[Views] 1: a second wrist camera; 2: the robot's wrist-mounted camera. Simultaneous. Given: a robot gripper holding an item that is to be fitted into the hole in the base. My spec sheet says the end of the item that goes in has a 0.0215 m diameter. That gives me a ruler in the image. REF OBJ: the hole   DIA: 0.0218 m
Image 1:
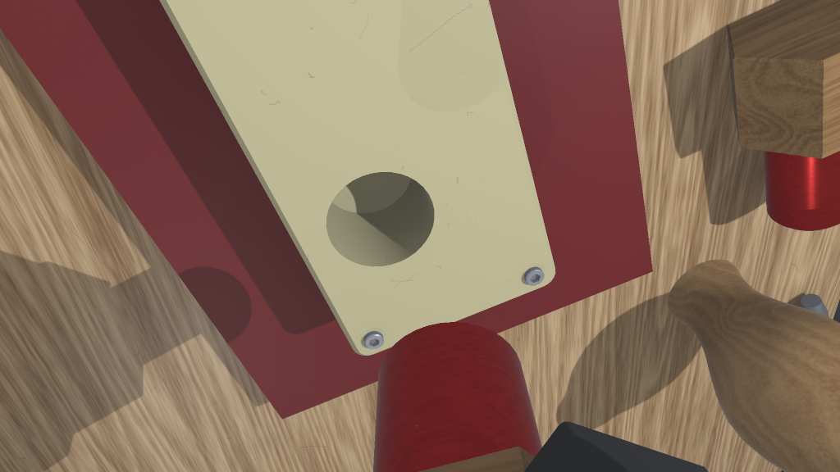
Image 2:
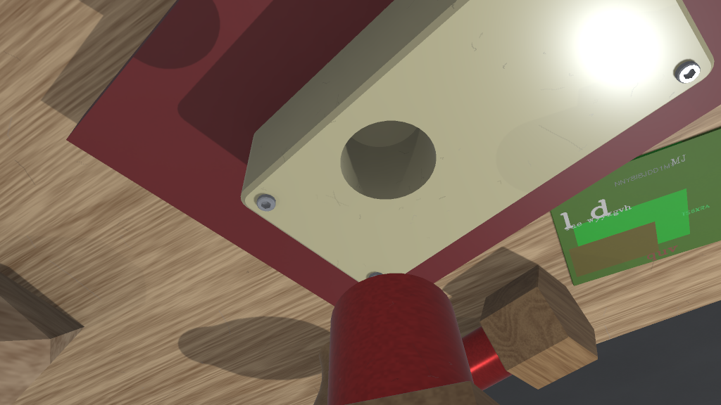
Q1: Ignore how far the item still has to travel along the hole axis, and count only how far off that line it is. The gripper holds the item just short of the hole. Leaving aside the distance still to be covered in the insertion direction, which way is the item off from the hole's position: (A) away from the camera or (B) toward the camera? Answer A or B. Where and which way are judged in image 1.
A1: A

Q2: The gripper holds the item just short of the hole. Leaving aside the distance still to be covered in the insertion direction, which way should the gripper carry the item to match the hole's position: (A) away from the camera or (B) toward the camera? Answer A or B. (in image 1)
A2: B

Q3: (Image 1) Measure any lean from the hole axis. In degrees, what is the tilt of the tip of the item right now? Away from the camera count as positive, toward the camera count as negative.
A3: +7°

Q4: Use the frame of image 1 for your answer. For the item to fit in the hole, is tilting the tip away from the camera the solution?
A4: No

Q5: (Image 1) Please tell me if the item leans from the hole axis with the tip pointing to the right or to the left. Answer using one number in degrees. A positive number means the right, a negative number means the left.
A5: +9

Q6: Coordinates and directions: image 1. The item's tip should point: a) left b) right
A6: a
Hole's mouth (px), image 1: [381, 221]
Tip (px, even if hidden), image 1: [449, 371]
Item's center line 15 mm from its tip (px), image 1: [457, 448]
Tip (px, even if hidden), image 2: [391, 316]
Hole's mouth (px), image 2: [388, 162]
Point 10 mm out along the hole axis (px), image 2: [392, 189]
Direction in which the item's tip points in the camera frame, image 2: [-0.02, -0.47, 0.88]
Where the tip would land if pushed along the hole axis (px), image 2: [377, 182]
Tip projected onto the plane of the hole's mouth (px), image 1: [402, 238]
